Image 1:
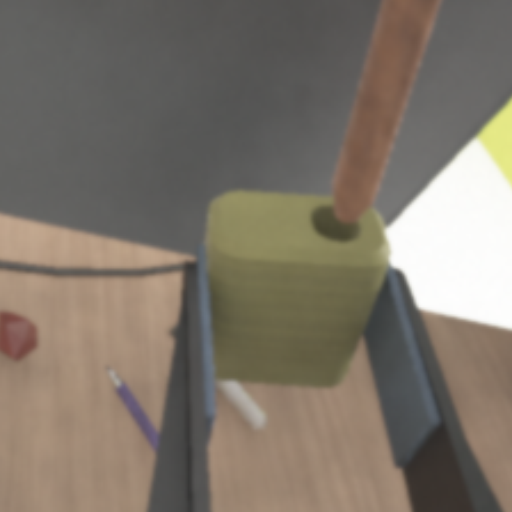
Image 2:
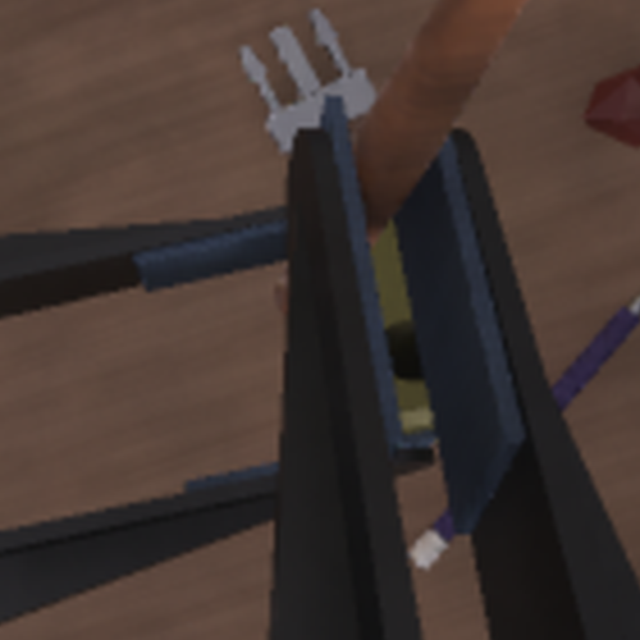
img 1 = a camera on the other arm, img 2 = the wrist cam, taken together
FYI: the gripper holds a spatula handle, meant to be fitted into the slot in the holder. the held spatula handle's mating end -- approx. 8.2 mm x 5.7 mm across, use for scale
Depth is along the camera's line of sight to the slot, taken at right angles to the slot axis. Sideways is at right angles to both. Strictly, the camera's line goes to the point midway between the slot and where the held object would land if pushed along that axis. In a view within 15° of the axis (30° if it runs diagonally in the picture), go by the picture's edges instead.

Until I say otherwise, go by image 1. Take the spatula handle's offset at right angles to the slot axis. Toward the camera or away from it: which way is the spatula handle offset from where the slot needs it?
Toward

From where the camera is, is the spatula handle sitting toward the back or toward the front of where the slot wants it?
front

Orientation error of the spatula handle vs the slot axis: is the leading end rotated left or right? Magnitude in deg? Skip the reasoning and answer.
0°

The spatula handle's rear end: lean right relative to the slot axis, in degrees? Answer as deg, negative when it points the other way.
0

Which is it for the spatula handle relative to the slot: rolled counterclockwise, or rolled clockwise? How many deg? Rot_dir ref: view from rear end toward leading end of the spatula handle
0°

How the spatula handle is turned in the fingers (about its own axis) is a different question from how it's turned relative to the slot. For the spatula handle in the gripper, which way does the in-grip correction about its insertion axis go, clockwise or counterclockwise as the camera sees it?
clockwise

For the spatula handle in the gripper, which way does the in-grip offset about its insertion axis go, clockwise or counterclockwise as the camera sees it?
counterclockwise
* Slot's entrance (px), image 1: (335, 222)
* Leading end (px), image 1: (346, 213)
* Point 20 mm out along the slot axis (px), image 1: (361, 130)
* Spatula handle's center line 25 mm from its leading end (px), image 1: (393, 58)
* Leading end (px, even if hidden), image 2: (299, 303)
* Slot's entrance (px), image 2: (418, 349)
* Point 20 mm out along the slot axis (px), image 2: (455, 314)
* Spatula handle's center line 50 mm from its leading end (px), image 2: (378, 172)
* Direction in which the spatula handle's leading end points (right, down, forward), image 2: [0.02, 0.39, 0.92]
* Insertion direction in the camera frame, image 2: [0.02, 0.39, 0.92]
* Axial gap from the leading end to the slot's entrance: 16.2 mm
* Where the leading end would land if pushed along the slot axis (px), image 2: (281, 333)
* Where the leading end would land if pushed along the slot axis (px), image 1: (323, 289)
